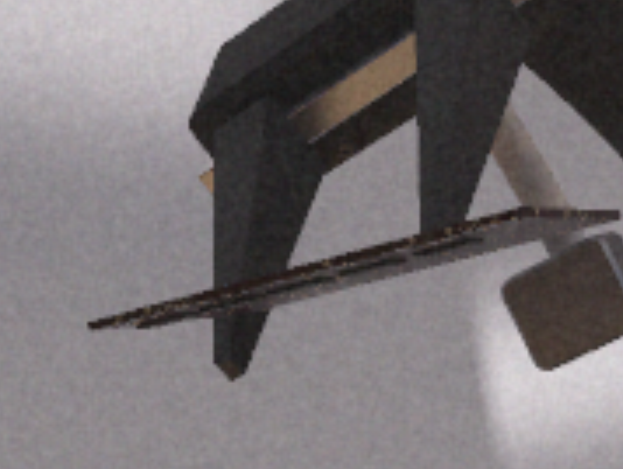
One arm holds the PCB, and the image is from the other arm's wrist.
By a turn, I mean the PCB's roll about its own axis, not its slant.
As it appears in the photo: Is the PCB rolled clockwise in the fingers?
yes
